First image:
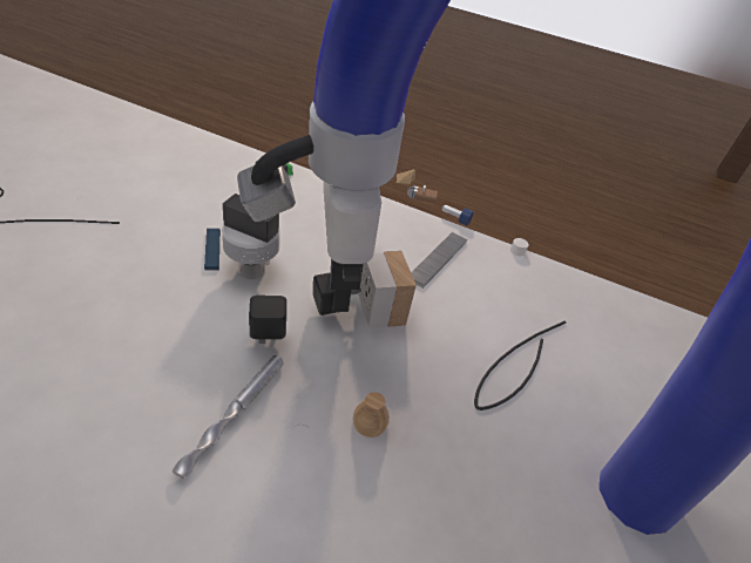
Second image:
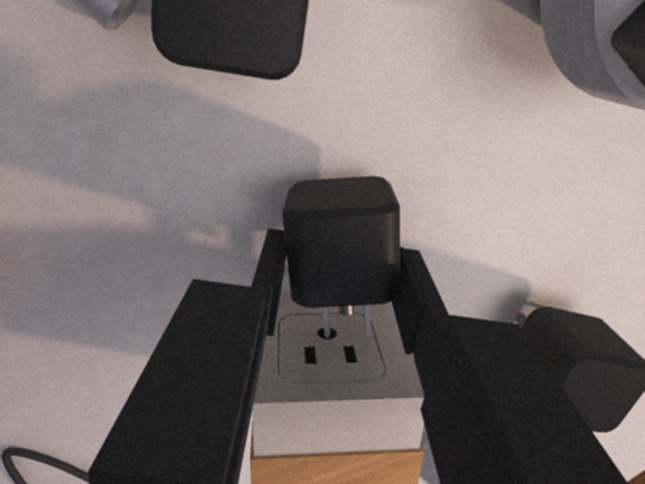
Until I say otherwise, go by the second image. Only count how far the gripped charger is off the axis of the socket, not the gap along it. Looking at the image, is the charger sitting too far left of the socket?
No
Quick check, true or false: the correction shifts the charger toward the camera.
True
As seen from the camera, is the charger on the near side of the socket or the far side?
far
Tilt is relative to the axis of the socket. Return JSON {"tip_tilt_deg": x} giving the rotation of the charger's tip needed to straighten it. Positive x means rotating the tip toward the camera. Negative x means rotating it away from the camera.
{"tip_tilt_deg": -2.6}
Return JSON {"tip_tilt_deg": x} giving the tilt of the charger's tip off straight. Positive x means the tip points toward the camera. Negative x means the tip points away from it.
{"tip_tilt_deg": 2.6}
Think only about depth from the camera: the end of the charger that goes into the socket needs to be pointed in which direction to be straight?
Away from the camera
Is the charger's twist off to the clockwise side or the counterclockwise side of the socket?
clockwise
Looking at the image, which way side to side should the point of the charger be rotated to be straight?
Left
